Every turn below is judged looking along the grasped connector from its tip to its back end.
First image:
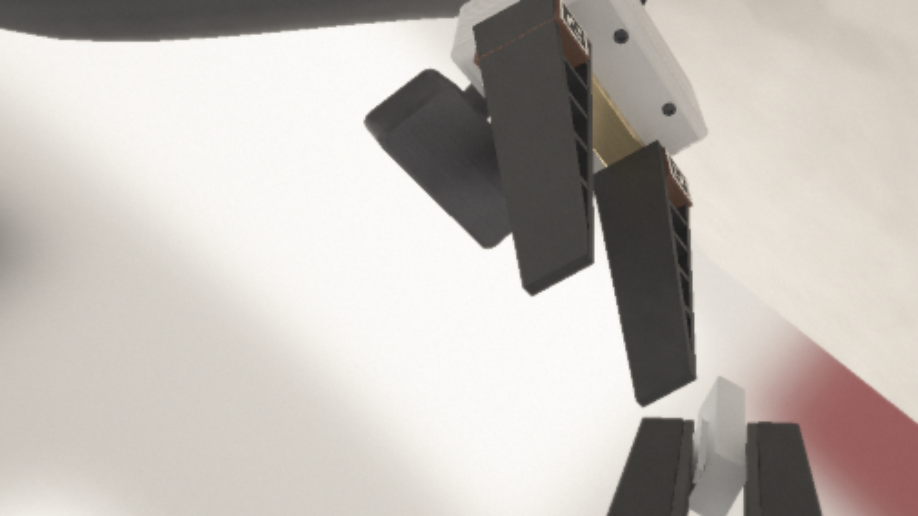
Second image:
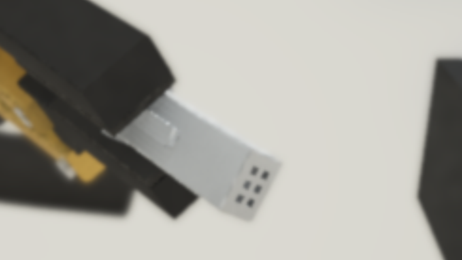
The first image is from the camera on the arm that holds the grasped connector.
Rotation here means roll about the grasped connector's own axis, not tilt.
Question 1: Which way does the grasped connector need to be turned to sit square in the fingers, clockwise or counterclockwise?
Clockwise
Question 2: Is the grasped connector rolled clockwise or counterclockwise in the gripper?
Counterclockwise
